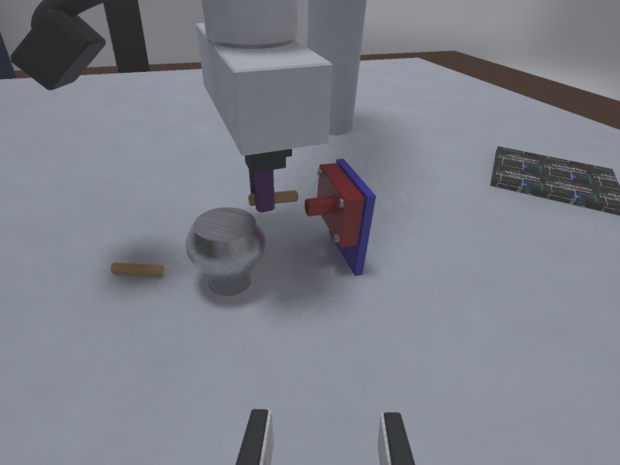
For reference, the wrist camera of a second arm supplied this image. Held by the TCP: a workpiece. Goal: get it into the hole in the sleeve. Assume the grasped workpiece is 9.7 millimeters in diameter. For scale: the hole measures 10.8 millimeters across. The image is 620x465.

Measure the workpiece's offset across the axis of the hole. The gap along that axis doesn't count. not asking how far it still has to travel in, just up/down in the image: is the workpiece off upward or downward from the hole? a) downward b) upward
b
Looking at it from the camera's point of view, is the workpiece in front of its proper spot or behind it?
behind
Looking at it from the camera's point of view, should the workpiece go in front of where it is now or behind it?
front
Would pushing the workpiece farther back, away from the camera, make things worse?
Yes
